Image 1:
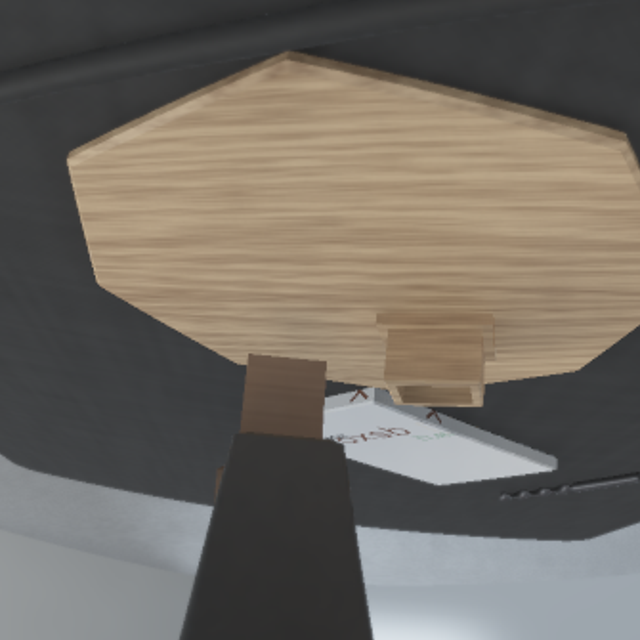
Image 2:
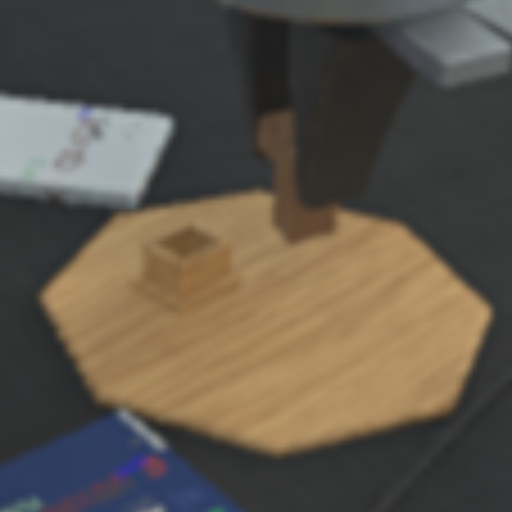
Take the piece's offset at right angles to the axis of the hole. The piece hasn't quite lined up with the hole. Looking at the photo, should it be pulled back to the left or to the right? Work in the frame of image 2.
It should be pulled back to the left.
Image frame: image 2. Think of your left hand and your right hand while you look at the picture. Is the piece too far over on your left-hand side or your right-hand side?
It's too far over on the right-hand side.
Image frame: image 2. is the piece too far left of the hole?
no
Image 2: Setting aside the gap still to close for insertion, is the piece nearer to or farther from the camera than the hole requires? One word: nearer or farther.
farther
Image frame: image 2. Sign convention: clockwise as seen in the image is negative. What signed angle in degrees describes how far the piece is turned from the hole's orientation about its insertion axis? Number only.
-18
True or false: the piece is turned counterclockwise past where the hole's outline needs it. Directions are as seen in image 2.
False
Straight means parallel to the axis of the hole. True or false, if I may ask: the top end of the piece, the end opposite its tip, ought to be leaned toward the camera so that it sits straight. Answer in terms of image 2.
False
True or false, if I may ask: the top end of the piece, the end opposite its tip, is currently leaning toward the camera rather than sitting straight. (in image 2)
True
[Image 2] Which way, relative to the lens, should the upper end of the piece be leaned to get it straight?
Away from the lens
